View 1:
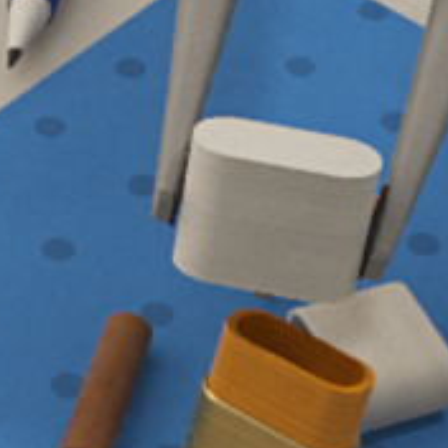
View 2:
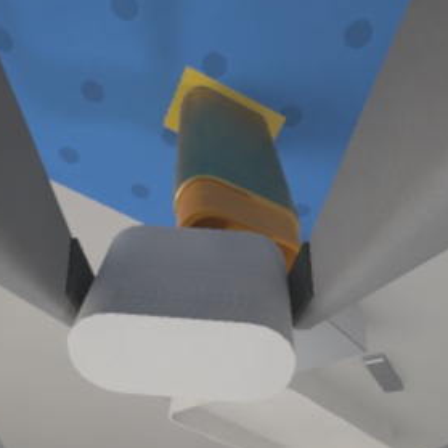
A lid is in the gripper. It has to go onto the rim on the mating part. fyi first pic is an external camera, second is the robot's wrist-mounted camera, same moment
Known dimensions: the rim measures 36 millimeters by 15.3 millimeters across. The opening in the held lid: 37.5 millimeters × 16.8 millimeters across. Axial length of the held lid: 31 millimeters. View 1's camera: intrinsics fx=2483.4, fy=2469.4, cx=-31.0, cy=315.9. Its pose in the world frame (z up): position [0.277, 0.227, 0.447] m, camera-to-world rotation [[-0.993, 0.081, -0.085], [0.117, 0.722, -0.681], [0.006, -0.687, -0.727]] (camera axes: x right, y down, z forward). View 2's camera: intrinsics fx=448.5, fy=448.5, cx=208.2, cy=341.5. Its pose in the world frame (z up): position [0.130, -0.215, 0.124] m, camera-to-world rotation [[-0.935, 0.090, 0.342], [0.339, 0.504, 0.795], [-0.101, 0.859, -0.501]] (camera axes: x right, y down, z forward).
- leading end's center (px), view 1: (264, 272)
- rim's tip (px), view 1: (300, 349)
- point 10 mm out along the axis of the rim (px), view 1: (312, 312)
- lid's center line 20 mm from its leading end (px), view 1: (278, 191)
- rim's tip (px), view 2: (243, 253)
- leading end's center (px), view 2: (196, 266)
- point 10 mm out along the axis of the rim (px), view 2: (246, 276)
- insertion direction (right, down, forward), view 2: [-0.02, -0.70, 0.71]
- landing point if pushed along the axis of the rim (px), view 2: (196, 235)
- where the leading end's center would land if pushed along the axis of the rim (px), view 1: (249, 322)
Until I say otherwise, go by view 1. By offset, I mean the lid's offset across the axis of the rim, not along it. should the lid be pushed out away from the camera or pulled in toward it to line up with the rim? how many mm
pulled in toward the camera, 5 mm
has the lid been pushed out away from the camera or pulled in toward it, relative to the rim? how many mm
pushed out away from the camera, 5 mm
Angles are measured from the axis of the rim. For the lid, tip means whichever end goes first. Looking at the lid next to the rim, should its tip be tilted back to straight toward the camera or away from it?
Its tip should be tilted back away from the camera.
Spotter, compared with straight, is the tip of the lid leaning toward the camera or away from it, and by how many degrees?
Toward the camera, 2°
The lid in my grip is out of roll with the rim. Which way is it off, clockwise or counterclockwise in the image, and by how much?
Counterclockwise, by 23°.
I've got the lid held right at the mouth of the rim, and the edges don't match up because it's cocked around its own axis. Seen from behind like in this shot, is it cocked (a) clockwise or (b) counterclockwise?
b
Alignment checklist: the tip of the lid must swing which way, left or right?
left
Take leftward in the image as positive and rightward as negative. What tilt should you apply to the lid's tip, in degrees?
6°
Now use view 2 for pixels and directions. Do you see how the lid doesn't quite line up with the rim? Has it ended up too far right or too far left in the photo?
It's ended up too far left.
